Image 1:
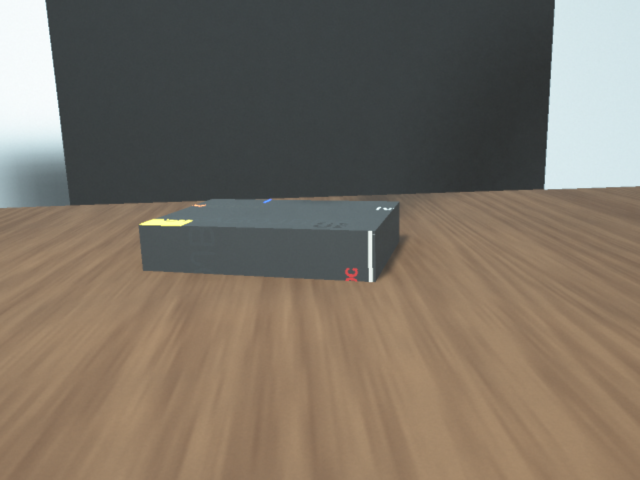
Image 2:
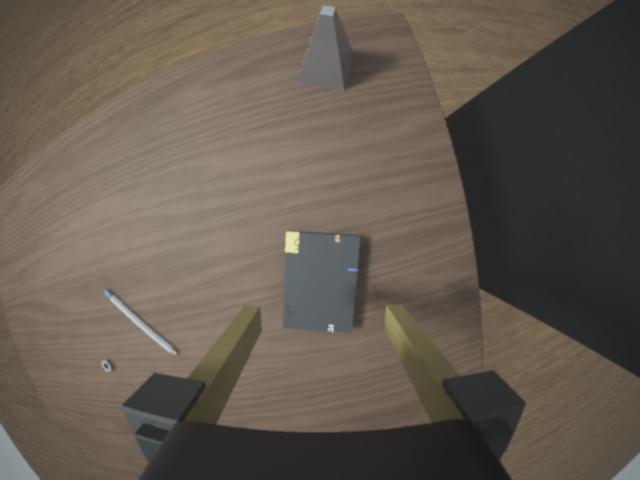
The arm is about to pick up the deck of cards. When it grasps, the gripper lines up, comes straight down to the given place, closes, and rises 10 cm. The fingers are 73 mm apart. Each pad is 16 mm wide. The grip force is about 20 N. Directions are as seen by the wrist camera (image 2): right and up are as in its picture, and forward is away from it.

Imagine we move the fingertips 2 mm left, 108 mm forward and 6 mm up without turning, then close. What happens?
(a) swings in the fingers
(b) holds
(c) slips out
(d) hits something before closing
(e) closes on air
b
